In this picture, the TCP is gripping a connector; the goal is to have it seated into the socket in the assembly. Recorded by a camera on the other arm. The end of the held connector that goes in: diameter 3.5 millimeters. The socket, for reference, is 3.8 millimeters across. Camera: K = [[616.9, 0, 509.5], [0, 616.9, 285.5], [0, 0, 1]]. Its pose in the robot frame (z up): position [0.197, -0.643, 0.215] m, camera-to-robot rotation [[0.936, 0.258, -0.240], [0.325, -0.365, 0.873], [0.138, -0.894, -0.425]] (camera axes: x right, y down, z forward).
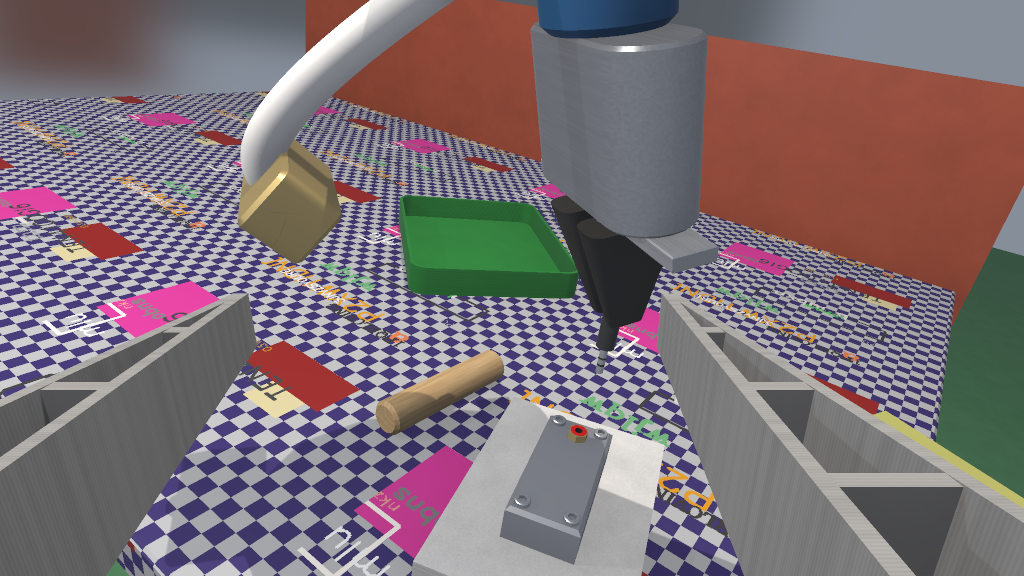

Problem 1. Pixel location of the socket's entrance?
(578, 430)
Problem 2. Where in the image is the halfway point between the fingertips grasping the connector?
(616, 314)
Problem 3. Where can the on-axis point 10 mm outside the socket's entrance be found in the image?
(582, 413)
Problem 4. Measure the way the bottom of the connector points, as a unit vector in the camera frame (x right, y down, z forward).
[-0.14, 0.89, 0.43]
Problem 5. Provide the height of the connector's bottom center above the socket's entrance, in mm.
32.7
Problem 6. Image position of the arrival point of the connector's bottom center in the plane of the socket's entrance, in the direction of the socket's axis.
(585, 429)
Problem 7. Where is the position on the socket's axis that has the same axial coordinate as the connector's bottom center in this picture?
(592, 373)
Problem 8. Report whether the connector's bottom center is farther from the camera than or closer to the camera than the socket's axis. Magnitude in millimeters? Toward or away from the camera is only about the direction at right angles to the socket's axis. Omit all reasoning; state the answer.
1.9 mm farther
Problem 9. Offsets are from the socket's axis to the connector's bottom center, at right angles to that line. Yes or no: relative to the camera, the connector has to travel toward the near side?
Yes
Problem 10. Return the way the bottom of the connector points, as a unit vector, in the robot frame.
[0.00, 0.00, -1.00]
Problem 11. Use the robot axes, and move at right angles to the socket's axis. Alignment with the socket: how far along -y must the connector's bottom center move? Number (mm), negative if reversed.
2.2
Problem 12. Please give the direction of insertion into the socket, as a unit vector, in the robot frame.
[0.00, 0.00, -1.00]
